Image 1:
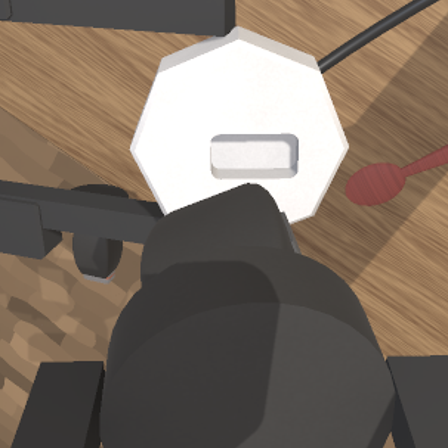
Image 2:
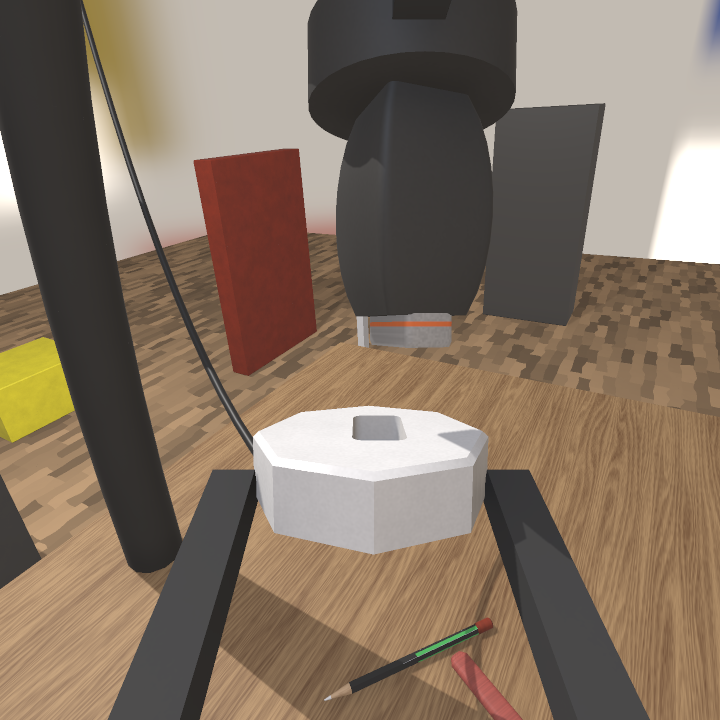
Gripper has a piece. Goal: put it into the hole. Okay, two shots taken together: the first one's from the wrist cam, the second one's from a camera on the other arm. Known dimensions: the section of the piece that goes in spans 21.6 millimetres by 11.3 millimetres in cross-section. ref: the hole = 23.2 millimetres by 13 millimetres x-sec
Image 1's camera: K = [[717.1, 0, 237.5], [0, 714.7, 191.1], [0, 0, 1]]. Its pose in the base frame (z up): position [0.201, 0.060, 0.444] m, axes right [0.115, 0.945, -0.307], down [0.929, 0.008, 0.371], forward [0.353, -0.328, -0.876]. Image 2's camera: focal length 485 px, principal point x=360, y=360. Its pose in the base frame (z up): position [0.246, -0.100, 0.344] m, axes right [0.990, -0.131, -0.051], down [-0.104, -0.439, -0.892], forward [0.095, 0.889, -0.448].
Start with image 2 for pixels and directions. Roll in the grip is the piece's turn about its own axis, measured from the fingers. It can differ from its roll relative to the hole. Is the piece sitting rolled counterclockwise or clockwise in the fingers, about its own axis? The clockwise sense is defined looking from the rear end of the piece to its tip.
counterclockwise
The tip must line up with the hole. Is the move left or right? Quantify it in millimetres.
left, 7 mm
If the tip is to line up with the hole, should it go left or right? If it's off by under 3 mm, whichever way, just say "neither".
left
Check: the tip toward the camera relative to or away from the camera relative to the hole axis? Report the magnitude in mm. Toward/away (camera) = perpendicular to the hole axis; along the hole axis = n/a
toward, 8 mm
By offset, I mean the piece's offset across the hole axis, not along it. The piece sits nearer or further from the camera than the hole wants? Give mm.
Nearer, 8 mm.
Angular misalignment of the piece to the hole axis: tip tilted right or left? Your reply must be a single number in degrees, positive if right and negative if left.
0
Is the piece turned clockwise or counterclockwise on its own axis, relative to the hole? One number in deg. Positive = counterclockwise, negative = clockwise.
21
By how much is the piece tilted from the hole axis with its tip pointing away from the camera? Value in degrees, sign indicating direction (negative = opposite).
-4
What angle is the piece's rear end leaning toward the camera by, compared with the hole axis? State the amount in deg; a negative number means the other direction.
-4
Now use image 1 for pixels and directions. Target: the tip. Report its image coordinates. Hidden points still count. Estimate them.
x=221, y=217
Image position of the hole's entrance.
x=254, y=156
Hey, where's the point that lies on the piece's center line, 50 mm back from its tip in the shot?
x=239, y=347
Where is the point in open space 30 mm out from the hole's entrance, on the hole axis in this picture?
x=259, y=208
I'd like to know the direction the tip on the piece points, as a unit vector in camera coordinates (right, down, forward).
[-0.08, -0.43, 0.90]
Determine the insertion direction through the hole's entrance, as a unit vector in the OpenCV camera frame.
[-0.02, -0.44, 0.90]
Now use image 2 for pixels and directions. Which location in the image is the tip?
x=408, y=345
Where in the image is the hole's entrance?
x=378, y=426
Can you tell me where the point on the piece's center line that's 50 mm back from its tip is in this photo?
x=409, y=122
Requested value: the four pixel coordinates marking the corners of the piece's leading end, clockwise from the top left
x=369, y=344, x=409, y=343, x=451, y=347, x=406, y=347
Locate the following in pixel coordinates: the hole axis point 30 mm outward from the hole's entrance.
x=378, y=308
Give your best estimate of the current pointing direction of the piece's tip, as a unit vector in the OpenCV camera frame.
[0.00, 1.00, 0.07]
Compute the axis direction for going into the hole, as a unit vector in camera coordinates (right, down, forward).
[0.00, 0.99, 0.13]
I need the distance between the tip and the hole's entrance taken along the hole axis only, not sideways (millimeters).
22 mm
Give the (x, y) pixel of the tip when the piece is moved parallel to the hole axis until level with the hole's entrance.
x=406, y=436
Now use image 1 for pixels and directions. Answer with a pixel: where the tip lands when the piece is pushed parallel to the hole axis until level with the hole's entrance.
x=221, y=179
